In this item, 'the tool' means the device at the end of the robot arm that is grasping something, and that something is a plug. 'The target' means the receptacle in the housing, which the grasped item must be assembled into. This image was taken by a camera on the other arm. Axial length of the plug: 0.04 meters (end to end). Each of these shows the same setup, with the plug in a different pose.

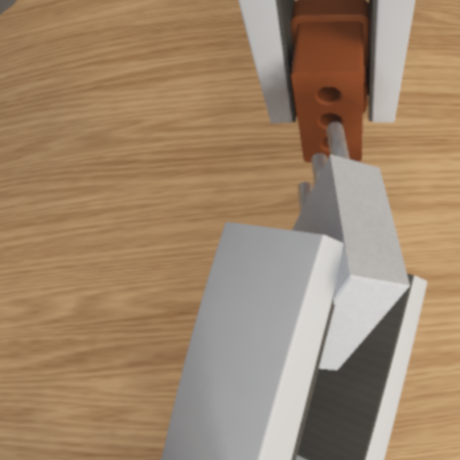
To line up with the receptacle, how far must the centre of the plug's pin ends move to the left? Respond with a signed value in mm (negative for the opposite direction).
-2.0
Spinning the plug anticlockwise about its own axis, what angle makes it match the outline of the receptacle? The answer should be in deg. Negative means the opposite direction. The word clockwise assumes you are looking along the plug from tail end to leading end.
26
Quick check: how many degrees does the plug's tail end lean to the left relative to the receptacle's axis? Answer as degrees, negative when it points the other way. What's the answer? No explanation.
-7
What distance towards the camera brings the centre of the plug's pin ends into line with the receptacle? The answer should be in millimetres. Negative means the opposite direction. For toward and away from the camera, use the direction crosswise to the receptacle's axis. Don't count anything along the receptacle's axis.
0.2
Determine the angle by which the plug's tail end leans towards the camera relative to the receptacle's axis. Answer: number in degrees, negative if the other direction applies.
15
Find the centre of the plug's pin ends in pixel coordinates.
(319, 159)
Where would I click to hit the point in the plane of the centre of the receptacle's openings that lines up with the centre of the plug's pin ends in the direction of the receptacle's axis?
(320, 121)

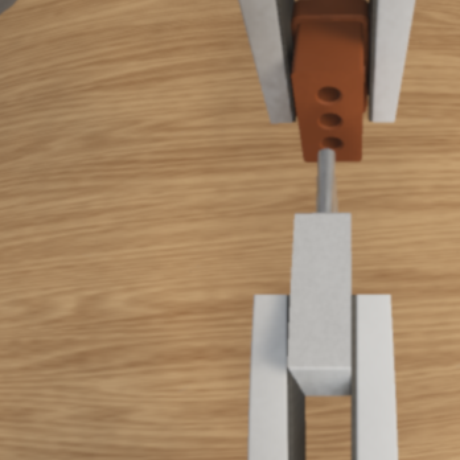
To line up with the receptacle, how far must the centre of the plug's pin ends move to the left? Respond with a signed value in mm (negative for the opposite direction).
0.0
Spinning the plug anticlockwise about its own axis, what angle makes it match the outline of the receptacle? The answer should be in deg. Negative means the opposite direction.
0
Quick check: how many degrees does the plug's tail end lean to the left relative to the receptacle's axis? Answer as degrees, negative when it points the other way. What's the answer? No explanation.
0
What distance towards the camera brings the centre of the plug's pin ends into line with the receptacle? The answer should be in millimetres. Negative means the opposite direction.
0.0
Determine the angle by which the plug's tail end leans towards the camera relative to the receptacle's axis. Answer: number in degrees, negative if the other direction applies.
0
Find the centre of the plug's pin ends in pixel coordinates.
(328, 178)
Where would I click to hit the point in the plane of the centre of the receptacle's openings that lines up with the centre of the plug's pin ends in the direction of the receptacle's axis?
(330, 121)

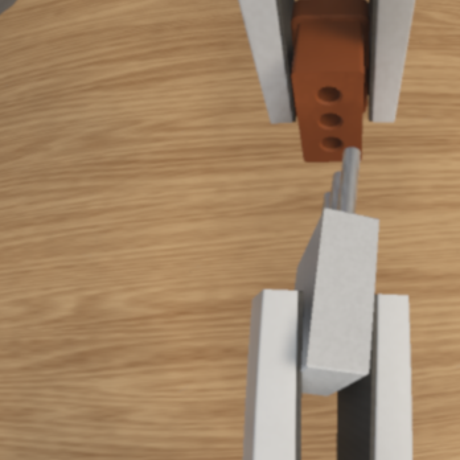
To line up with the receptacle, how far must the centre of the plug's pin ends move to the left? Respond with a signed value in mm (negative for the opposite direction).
2.4
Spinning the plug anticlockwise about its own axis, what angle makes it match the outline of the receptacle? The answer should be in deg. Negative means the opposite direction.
16
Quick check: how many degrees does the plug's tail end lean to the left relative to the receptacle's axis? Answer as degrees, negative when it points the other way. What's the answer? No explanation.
4
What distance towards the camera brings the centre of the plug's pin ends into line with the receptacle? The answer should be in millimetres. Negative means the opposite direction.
-1.3
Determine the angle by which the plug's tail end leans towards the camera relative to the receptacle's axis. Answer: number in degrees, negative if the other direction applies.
0
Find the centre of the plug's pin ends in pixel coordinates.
(340, 175)
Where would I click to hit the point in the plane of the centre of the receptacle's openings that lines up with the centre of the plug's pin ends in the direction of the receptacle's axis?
(341, 118)

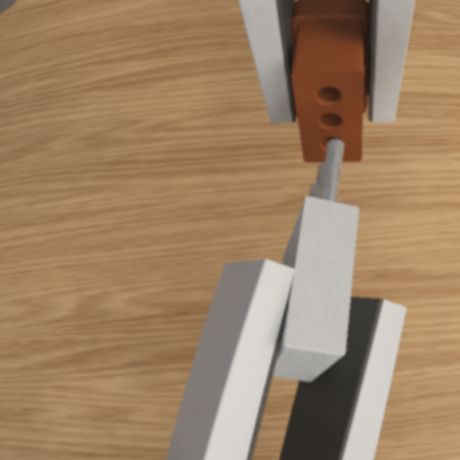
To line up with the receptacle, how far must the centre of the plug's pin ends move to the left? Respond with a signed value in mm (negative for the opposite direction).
-0.6
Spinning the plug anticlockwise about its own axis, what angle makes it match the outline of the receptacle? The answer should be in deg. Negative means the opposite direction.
16
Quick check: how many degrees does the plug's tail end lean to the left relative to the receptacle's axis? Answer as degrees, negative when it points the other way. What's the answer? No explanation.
5
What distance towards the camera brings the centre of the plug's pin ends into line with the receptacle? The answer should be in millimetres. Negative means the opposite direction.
0.3
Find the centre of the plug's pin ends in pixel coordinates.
(326, 167)
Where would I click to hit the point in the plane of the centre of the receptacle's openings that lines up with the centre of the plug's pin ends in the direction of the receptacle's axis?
(327, 122)

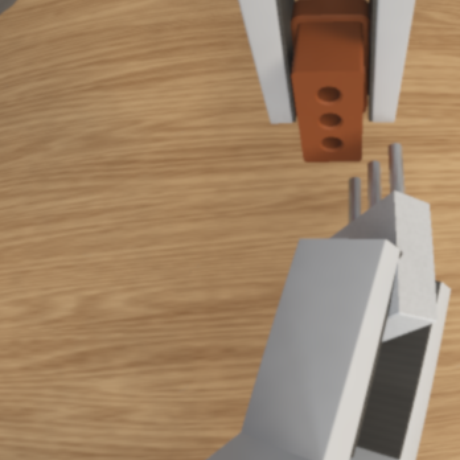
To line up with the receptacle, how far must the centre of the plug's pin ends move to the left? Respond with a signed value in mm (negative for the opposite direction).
9.7
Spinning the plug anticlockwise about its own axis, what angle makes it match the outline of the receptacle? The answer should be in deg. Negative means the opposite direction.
33
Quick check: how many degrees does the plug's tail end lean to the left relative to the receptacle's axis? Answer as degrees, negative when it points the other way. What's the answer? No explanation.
0
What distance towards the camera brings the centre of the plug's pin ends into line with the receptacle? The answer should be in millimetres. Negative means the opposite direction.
12.4
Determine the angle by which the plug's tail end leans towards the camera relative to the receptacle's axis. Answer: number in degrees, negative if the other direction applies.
0
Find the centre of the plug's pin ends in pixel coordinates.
(374, 164)
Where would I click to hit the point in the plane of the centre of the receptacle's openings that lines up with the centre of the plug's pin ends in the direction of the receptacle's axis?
(373, 155)

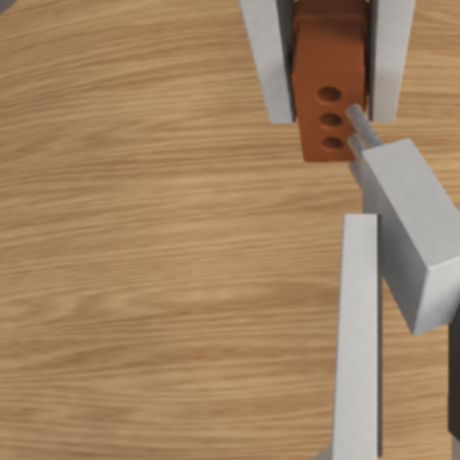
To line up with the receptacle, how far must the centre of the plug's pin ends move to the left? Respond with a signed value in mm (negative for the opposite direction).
5.0
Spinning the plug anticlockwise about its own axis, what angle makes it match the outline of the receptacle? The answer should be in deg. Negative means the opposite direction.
0
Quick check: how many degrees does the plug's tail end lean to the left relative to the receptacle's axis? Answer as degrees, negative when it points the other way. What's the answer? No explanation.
-22
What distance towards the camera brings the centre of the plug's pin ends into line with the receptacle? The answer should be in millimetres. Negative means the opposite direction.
0.1
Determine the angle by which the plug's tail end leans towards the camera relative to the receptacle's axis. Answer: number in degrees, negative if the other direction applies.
8
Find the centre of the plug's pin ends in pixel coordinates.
(353, 138)
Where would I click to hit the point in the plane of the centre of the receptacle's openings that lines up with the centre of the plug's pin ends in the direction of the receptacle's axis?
(353, 122)

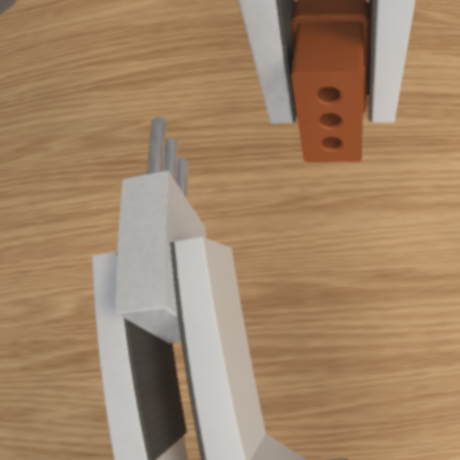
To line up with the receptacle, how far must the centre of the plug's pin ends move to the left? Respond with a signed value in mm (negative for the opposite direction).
-33.2
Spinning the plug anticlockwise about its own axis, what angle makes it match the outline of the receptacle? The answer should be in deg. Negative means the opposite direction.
0
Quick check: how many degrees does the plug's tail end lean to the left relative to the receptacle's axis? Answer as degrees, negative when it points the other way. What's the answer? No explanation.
-8
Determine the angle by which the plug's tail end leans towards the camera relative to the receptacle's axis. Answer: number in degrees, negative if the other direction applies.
-2
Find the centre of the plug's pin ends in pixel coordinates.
(171, 143)
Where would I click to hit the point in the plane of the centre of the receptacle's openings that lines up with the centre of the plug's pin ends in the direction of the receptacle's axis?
(175, 124)
